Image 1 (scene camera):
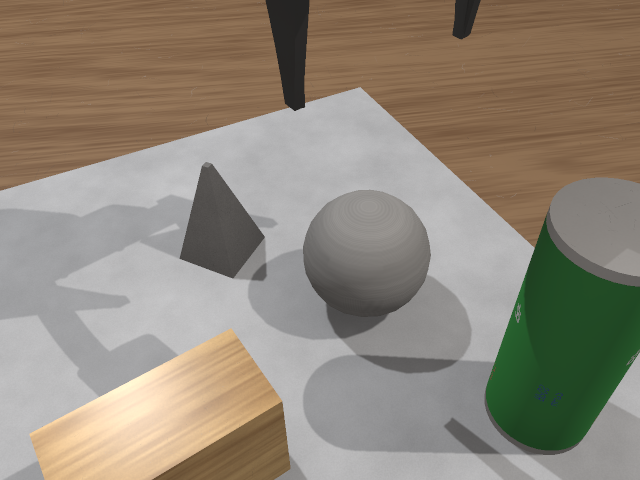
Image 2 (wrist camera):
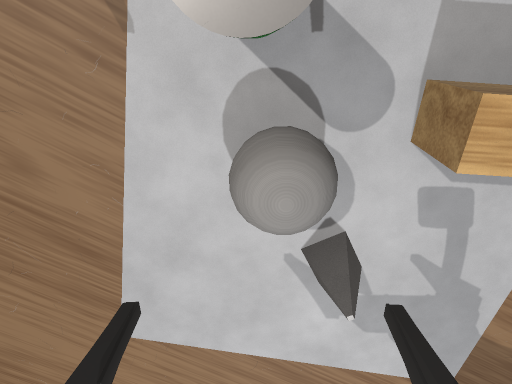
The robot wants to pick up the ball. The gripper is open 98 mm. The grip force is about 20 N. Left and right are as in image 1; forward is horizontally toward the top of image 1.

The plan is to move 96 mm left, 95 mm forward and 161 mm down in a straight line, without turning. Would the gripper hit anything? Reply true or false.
true
